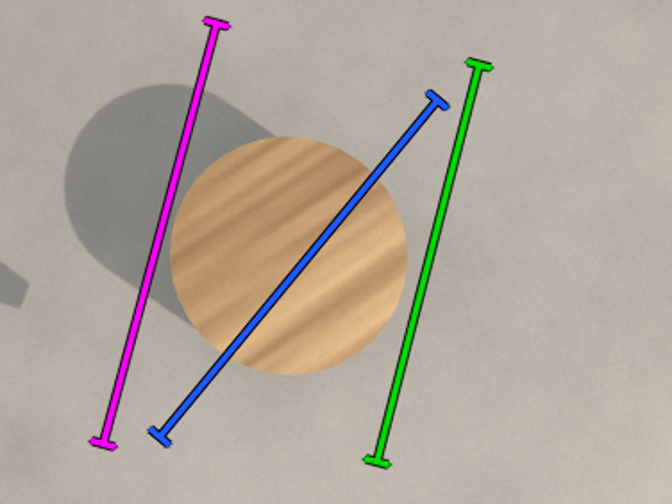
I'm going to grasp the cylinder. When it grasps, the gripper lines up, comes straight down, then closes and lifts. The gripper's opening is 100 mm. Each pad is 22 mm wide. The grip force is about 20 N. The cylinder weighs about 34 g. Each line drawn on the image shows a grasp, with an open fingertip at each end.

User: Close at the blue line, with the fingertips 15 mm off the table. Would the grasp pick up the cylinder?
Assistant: Yes
